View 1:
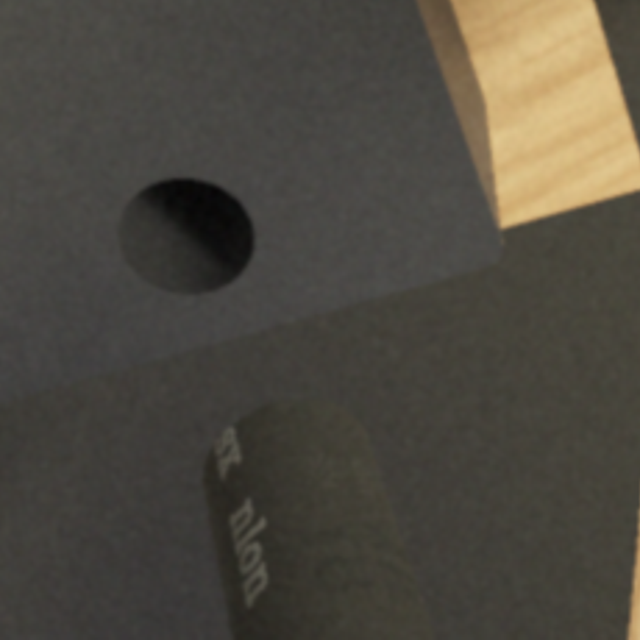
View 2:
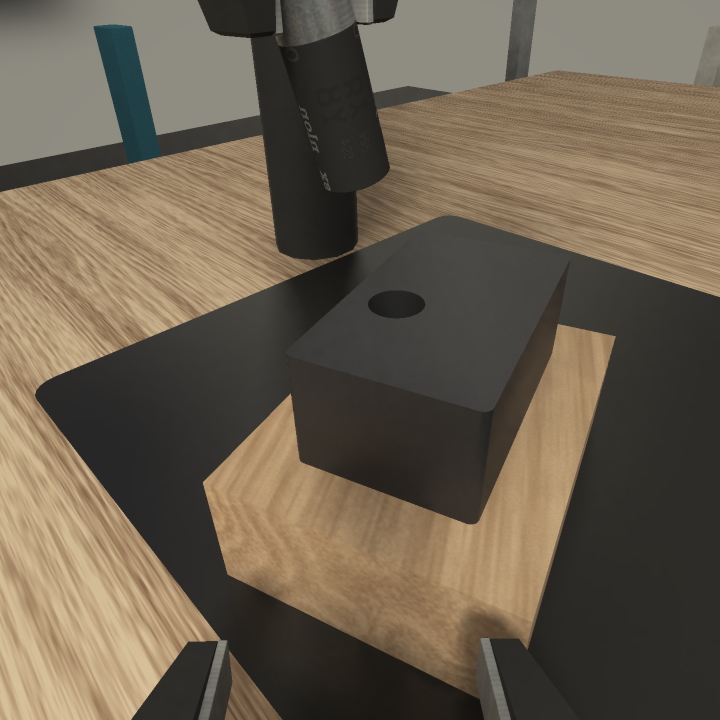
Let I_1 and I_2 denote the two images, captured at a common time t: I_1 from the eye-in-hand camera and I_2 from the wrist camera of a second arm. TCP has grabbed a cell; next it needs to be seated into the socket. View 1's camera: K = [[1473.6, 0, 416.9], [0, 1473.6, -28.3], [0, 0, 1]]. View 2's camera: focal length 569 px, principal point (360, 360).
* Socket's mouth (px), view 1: (186, 237)
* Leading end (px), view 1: (286, 463)
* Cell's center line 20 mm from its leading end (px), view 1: (325, 611)
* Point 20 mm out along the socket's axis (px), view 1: (165, 326)
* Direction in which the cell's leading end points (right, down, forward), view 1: [-0.26, -0.42, 0.87]
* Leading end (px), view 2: (356, 176)
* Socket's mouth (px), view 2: (396, 303)
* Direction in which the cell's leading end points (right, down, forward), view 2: [0.25, 0.71, 0.66]
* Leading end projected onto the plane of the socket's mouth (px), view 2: (361, 324)
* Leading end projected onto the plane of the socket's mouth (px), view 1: (309, 231)

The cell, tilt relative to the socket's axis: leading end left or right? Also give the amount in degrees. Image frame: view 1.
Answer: Left, 15 degrees

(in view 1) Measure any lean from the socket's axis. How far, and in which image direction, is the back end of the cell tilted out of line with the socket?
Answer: 15° to the right

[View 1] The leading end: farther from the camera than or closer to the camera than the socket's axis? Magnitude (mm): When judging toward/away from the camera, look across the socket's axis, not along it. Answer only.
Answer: Closer, 4 mm

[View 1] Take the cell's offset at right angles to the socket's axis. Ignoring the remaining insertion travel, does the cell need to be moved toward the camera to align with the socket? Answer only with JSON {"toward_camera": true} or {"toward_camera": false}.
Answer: {"toward_camera": false}

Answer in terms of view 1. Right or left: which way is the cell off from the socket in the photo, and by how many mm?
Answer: Right, 16 mm

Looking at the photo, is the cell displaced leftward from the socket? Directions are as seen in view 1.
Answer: No

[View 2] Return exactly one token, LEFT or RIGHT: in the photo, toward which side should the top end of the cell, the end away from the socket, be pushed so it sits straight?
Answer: RIGHT
